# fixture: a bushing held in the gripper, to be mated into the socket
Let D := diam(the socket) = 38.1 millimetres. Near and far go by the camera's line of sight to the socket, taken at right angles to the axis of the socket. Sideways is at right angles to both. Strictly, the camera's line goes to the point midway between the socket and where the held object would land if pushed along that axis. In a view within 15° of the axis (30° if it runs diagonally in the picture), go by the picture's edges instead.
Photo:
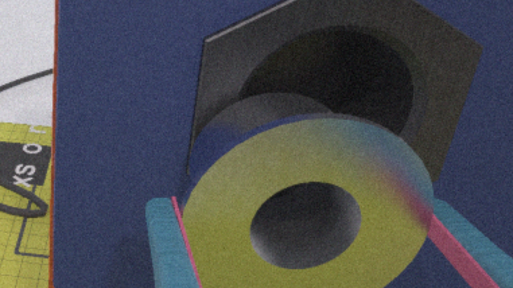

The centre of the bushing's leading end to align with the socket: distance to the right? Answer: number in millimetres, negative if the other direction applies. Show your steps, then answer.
Leading end at [267, 162], socket at [328, 114]
Gap along the axis ≈ 1.9 mm
Pushed straight in, it lands at [264, 157]
Its miss has a component of 77.0 px to the left
Scale that way ≈ 4.66 px/mm
Offset = 77.0 / 4.66 = 16.5 mm
So: +16.5
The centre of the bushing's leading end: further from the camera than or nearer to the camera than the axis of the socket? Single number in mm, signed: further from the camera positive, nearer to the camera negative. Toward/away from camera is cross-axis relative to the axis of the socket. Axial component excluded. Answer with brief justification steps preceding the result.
Leading end at [267, 162], socket at [328, 114]
Gap along the axis ≈ 1.9 mm
Pushed straight in, it lands at [264, 157]
Its miss has a component of 4.8 px further from the camera
Scale that way ≈ 3.74 px/mm
Offset = 4.8 / 3.74 = 1.3 mm
So: +1.3
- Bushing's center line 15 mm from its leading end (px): [292, 205]
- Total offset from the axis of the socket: 16.6 mm
